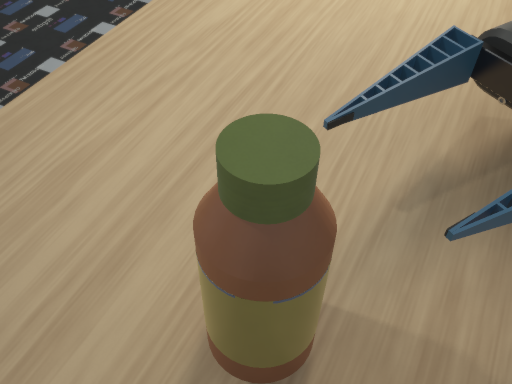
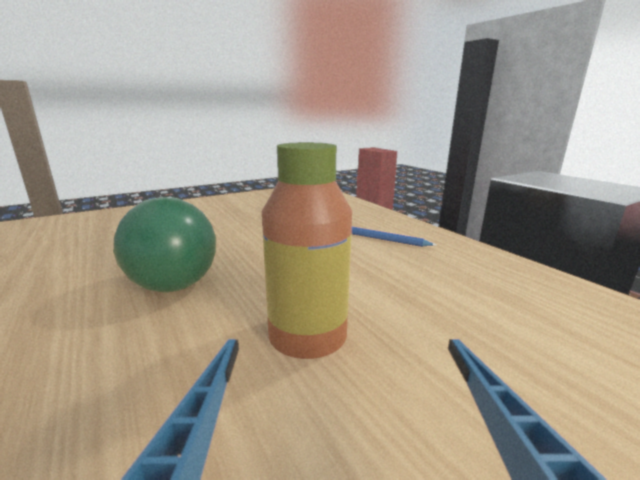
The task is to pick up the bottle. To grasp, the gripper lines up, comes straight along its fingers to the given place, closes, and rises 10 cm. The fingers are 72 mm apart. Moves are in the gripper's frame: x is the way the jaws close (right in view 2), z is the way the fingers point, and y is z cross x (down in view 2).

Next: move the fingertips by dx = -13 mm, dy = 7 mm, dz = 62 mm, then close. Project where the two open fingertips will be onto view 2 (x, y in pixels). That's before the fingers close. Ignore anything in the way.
[239, 277] and [378, 277]

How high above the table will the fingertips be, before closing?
39 mm

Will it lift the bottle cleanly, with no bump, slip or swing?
Yes.
